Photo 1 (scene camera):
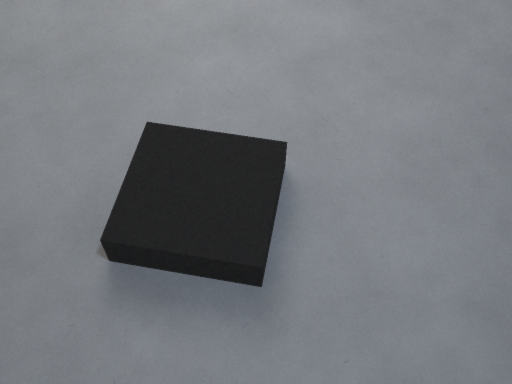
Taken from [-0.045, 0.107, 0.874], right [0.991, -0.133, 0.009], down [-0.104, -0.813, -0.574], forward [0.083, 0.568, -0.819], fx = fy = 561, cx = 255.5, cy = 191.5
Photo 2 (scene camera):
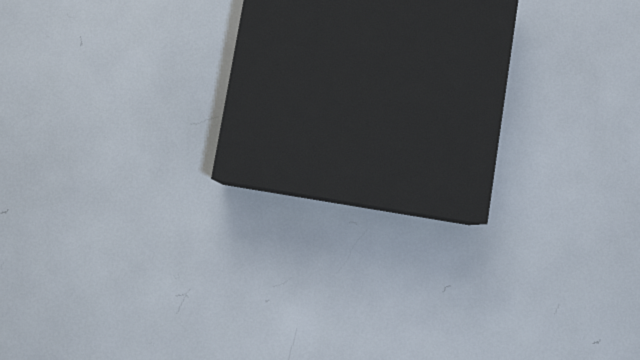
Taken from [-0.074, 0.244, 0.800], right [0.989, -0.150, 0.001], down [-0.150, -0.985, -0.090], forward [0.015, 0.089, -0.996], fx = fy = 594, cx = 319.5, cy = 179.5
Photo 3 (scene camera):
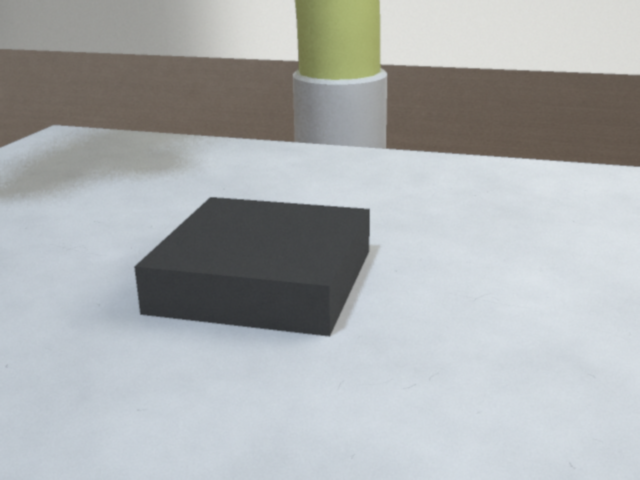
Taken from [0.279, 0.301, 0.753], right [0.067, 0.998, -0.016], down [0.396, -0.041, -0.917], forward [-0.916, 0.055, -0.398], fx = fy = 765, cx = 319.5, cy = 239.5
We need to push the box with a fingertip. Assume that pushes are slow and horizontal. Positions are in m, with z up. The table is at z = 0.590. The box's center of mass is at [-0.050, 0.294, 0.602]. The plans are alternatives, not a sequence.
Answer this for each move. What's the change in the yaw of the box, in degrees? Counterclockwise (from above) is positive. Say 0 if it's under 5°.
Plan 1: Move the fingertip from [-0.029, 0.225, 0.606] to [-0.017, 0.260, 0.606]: 19
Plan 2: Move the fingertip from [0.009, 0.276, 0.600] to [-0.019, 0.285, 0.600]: 0
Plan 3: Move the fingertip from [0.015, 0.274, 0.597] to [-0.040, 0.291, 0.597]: 0
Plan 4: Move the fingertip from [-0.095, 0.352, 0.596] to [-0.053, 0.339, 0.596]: -24
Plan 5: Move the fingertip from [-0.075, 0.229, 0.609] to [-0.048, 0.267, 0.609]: 13
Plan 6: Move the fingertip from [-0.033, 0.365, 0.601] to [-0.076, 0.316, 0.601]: 31
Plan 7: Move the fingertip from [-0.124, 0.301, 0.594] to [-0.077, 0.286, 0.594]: 12
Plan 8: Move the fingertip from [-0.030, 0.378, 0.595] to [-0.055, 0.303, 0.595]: 15
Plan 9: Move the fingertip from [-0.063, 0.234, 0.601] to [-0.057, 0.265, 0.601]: 0
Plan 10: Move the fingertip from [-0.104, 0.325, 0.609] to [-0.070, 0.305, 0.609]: 0
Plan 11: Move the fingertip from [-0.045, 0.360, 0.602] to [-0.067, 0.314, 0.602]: 24
